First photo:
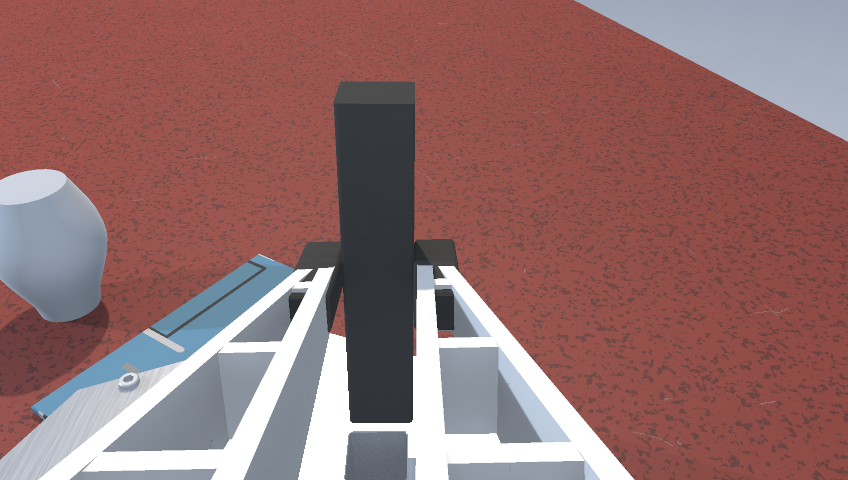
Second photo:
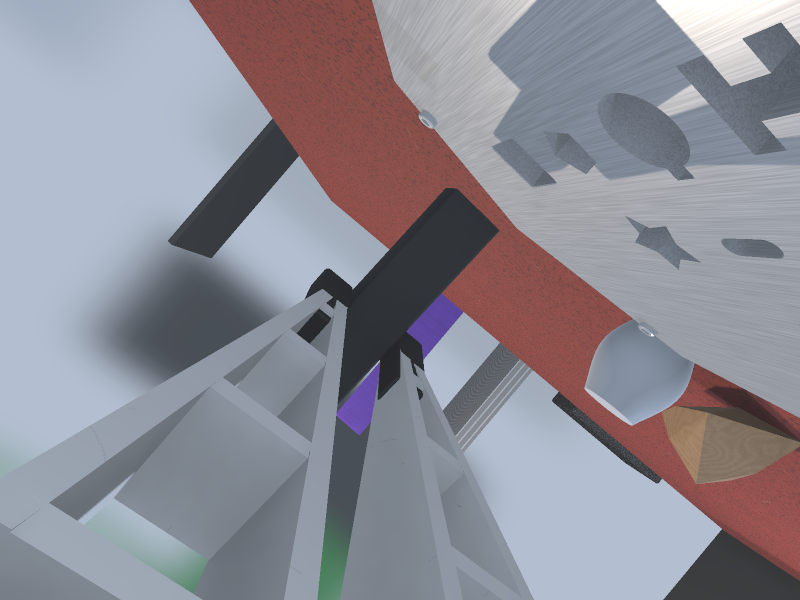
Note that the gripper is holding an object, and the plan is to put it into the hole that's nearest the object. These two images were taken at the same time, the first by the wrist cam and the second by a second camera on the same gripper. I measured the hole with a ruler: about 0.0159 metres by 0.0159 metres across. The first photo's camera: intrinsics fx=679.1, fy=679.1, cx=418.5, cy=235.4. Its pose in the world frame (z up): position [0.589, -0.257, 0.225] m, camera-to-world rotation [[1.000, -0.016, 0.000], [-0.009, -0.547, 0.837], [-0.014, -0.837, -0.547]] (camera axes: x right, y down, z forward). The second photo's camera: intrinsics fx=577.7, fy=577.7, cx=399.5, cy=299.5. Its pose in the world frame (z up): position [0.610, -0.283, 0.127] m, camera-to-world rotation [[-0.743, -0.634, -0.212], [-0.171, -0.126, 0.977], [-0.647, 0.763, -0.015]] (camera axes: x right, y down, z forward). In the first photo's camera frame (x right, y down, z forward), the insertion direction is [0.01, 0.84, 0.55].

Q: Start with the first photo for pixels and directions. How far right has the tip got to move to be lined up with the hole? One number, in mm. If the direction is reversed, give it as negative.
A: -2.3
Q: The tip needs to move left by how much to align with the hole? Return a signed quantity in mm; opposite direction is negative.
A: 2.3
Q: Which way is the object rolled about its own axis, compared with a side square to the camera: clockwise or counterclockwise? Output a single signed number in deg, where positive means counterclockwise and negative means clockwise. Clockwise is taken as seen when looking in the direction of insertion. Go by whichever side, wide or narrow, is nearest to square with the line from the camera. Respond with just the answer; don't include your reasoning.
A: -3.0
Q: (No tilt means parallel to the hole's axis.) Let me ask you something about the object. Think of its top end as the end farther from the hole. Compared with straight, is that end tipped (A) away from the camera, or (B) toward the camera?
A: A
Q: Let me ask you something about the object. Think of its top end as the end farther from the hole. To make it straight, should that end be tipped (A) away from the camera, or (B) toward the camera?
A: B
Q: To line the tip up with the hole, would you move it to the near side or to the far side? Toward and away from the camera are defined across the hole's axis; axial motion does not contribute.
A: near side
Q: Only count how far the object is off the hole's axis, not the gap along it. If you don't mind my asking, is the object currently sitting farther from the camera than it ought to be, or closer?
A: farther
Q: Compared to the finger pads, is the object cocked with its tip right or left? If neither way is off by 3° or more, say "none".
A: none
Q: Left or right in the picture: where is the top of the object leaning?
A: Right
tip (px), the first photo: [382, 401]
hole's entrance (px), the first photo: [377, 455]
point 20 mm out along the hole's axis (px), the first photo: [373, 402]
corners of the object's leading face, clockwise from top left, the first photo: [354, 381], [412, 381], [412, 423], [349, 423]
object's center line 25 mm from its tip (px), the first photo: [380, 321]
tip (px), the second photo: [471, 208]
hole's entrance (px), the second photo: [522, 164]
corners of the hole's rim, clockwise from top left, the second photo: [490, 147], [512, 138], [557, 183], [531, 187]
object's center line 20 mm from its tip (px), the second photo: [420, 264]
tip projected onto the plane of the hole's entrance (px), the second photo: [512, 160]
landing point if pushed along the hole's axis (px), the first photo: [385, 444]
